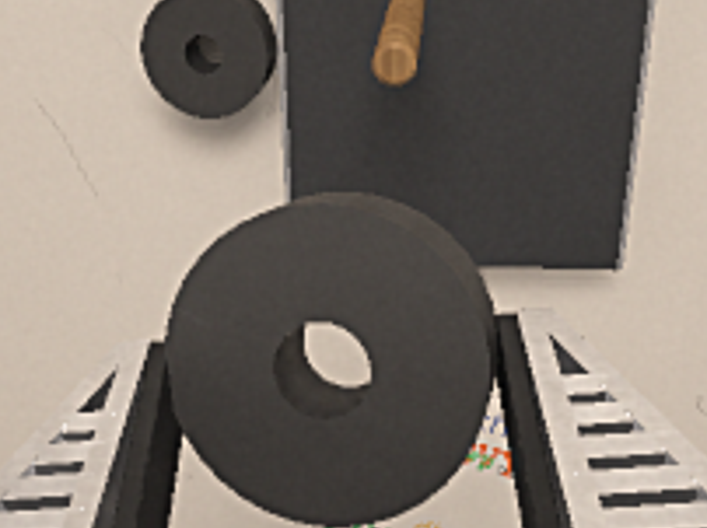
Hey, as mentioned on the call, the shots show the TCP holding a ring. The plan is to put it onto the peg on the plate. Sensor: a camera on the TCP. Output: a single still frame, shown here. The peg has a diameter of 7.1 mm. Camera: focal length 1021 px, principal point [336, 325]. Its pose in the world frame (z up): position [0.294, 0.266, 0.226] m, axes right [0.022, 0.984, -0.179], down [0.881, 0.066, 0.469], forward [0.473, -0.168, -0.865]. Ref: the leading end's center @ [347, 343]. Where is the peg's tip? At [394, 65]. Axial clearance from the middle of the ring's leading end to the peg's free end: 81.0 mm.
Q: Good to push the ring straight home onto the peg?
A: No. Tilt the ring's back end 10° right and 13° to the far side, pivoting on its leading end. Shift the ring 1.3 mm left and 6.0 mm to the near side. Then slide it straight on.
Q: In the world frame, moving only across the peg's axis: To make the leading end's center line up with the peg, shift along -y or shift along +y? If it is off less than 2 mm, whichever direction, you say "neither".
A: neither
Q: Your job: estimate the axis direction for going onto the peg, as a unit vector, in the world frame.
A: [0.00, -0.08, -1.00]
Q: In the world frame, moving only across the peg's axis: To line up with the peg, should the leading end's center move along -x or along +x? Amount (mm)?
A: -x, 6.2 mm
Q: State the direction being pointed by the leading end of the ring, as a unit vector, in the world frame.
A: [0.26, 0.05, -0.96]
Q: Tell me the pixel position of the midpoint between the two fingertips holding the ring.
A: [336, 358]
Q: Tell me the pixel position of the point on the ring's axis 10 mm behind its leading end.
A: [321, 370]
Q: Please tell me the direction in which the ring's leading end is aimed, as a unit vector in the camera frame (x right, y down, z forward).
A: [0.23, -0.22, 0.95]
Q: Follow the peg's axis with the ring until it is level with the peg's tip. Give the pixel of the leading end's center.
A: [394, 103]
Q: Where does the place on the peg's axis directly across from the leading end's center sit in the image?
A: [345, 284]
